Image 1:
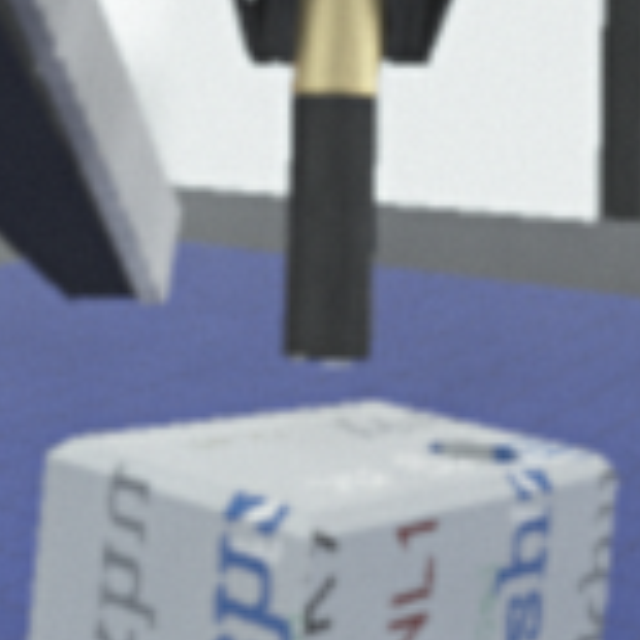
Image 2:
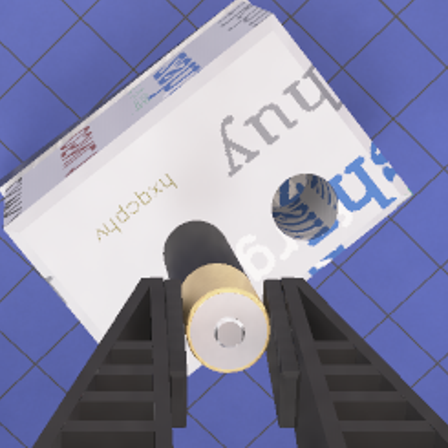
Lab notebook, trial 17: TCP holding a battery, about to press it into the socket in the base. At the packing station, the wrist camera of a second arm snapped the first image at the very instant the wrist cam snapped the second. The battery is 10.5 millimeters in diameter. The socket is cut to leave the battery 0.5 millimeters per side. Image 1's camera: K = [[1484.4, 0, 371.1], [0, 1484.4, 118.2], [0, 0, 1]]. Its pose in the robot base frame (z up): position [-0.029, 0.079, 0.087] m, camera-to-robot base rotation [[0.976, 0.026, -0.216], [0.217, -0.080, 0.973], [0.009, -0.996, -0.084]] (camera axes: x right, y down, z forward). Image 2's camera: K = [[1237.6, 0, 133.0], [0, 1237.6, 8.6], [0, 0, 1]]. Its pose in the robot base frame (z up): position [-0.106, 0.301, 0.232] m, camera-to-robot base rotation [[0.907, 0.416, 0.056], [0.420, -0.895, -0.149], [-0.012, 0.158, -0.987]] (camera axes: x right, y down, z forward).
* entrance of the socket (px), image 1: [473, 451]
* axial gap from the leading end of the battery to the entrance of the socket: 11 mm
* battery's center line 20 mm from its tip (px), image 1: [332, 184]
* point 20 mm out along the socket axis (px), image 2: [335, 238]
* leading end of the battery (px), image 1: [326, 358]
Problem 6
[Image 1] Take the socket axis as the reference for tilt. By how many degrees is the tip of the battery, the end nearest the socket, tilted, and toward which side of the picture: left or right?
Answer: 4° to the right
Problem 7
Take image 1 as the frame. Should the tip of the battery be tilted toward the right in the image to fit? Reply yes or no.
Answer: no
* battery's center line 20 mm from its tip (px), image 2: [208, 283]
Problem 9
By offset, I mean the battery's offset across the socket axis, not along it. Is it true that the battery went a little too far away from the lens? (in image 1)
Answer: No
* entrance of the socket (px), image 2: [305, 207]
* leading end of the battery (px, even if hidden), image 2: [196, 253]
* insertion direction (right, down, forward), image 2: [-0.09, -0.08, 0.99]
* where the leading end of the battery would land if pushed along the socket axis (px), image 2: [187, 235]
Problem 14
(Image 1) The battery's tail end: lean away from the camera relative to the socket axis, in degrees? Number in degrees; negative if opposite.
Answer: +3
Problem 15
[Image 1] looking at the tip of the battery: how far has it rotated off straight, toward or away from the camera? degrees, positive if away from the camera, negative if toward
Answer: -3°
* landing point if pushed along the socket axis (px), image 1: [318, 452]
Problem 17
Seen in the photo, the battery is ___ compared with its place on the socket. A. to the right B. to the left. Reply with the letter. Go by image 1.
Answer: B
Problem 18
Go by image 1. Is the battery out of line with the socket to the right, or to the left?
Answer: left
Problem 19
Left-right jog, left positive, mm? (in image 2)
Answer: -20 mm
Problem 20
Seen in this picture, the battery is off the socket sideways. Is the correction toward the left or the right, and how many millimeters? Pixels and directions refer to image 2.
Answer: Toward the right, 20 mm
